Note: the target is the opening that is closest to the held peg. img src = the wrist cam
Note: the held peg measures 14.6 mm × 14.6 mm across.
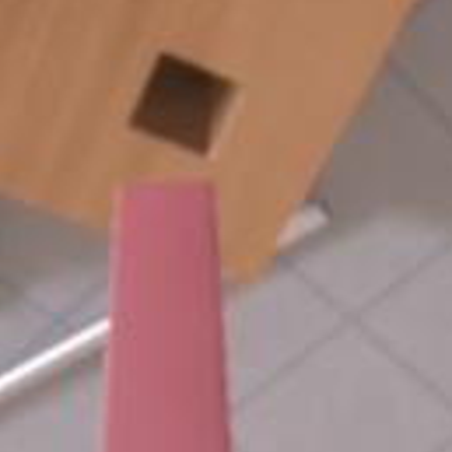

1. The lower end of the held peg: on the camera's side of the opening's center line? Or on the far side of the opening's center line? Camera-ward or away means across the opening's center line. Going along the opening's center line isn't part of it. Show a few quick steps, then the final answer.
Tip at x=167, y=224, opening at x=186, y=107
Gap along the axis ≈ 27.5 mm
Pushed straight in, it lands at x=170, y=136
Its miss has a component of 30.2 px away from the camera
Scale that way ≈ 5.35 px/mm
Offset = 30.2 / 5.35 = 5.6 mm
Final answer: Far side
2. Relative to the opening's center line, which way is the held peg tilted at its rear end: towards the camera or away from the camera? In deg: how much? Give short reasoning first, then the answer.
Tip at x=167, y=224
50 mm back along its center line: x=168, y=428
If it were straight, that would be at x=160, y=444
The difference has a component of 15.6 px towards the camera
At about 6.04 px/mm, that's 15.6 / 6.04 = 2.6 mm
Its rear end leans asin(2.6 / 50) = 3° that way, so its tip points away from the camera
Final answer: Towards, 3°
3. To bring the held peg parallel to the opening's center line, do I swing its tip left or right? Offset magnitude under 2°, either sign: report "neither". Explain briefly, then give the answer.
Tip at x=167, y=224
50 mm back along its center line: x=168, y=428
If it were straight, that would be at x=160, y=444
The difference has a component of 7.8 px right
At about 8.23 px/mm, that's 7.8 / 8.23 = 0.9 mm
Its rear end leans asin(0.9 / 50) = 1° that way, so its tip points left
Final answer: neither
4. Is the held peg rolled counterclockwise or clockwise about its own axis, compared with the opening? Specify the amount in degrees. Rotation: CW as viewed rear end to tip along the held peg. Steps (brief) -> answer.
Across its tip, its midline runs from x=119, y=225 to x=215, y=223
Matched to the opening, that would run from x=122, y=207 to x=211, y=240
So it's rolled about 25° counterclockwise
Final answer: Counterclockwise, 25°
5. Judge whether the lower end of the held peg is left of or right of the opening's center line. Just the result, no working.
Left
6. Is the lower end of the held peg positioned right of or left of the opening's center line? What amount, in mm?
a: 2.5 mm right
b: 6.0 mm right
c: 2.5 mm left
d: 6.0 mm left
c
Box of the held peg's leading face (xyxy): [116, 180, 216, 266]
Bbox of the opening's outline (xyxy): [128, 51, 245, 159]
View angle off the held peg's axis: 30°
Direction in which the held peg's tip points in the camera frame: [-0.10, -0.61, 0.78]
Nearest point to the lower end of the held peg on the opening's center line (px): x=184, y=192
